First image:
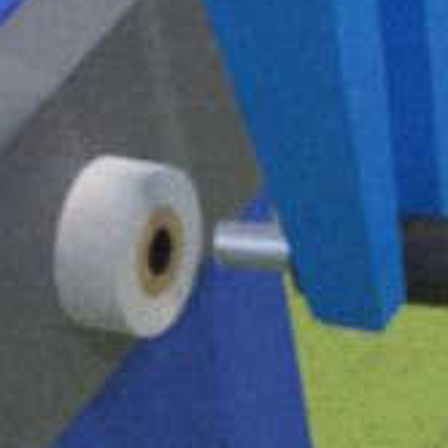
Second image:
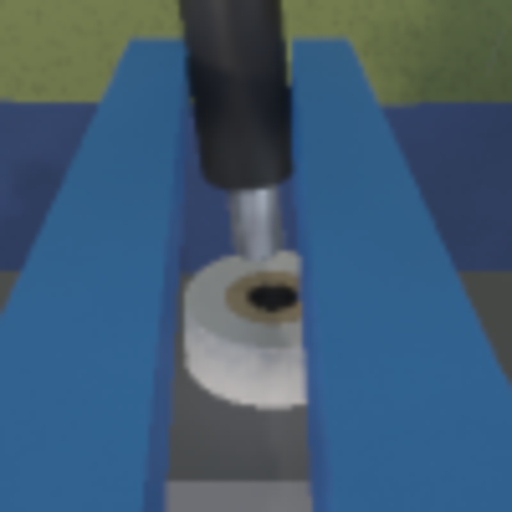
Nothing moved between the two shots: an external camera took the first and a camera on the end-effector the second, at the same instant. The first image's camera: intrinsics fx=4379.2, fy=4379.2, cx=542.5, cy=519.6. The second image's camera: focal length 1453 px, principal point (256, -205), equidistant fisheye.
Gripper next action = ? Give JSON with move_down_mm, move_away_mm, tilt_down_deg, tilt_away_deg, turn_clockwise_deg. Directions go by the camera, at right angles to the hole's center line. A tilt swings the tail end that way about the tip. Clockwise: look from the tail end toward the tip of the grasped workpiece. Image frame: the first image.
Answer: {"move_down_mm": 2.2, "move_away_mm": -0.2, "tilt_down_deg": 5, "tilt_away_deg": -4, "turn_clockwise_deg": 0}
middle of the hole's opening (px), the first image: (159, 252)
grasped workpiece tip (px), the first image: (217, 242)
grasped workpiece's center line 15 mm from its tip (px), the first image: (338, 253)
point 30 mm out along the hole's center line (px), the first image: (392, 292)
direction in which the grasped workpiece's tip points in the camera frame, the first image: [-0.95, -0.10, 0.31]
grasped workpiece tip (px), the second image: (259, 252)
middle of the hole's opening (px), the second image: (272, 297)
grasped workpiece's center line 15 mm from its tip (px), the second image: (245, 134)
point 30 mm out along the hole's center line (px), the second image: (276, 58)
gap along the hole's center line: 7.1 mm
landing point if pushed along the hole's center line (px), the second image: (259, 305)
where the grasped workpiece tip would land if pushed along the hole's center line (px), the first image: (163, 233)
